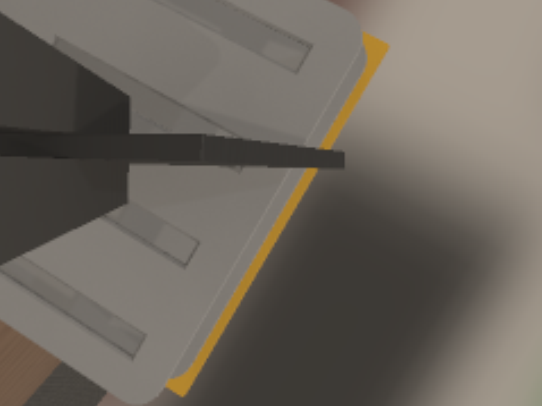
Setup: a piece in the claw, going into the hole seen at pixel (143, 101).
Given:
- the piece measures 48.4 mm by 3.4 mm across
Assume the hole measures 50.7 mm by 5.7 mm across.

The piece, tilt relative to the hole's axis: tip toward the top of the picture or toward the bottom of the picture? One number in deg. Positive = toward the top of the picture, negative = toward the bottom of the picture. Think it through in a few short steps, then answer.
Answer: Tip at [226, 158]
50 mm back along its center line: [127, 151]
If it were straight, that would be at [175, 147]
The difference has a component of 3.3 px toward the bottom of the picture
At about 6.16 px/mm, that's 3.3 / 6.16 = 0.5 mm
Its back end leans asin(0.5 / 50) = 1° that way, so its tip points toward the top of the picture
=> 1

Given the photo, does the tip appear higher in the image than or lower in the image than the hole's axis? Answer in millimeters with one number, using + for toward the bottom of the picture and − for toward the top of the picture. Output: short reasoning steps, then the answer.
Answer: Tip at [226, 158], hole at [143, 101]
Gap along the axis ≈ 4.1 mm
Pushed straight in, it lands at [229, 158]
Its miss has a component of 59.1 px toward the bottom of the picture
Scale that way ≈ 4.64 px/mm
Offset = 59.1 / 4.64 = 12.7 mm
=> 12.7

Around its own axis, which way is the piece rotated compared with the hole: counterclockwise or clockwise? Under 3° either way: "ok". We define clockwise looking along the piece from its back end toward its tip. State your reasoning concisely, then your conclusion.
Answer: Across its tip, its midline runs from [225, 166] to [226, 149]
Matched to the hole, that would run from [222, 165] to [230, 150]
So it's rolled about 28° counterclockwise
=> counterclockwise

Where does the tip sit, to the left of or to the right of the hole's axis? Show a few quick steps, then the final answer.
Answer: Tip at [226, 158], hole at [143, 101]
Gap along the axis ≈ 4.1 mm
Pushed straight in, it lands at [229, 158]
Its miss has a component of 85.5 px right
Scale that way ≈ 4.6 px/mm
Offset = 85.5 / 4.6 = 18.6 mm
=> right

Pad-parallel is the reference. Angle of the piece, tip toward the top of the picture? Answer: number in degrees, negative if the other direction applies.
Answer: 0

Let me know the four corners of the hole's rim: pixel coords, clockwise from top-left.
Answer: [54, 37], [252, 146], [238, 169], [42, 60]

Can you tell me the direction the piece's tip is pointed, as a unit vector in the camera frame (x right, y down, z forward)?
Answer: [0.49, 0.00, 0.87]
